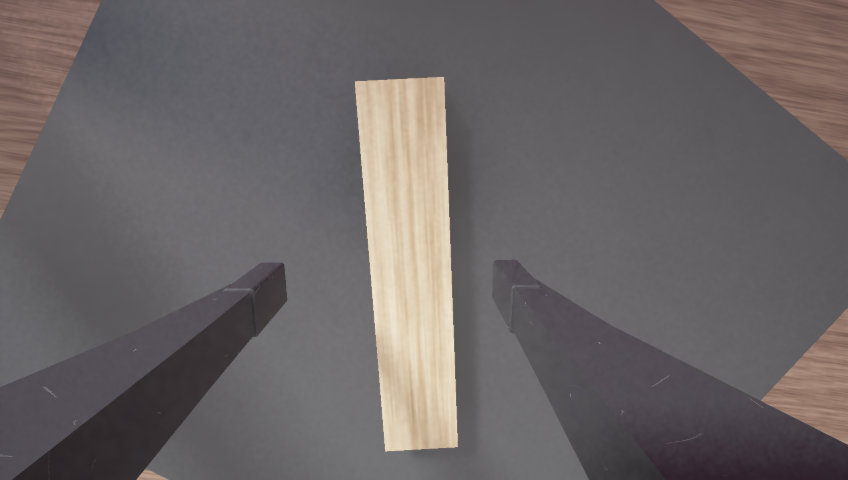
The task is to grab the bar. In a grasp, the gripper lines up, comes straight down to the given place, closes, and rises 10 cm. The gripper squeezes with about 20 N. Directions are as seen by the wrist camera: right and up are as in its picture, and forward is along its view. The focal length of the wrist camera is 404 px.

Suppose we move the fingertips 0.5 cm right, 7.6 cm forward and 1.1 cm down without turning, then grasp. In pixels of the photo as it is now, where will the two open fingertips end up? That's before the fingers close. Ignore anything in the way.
(341, 288) and (479, 286)

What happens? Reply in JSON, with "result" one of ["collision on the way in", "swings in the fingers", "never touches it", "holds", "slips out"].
{"result": "holds"}
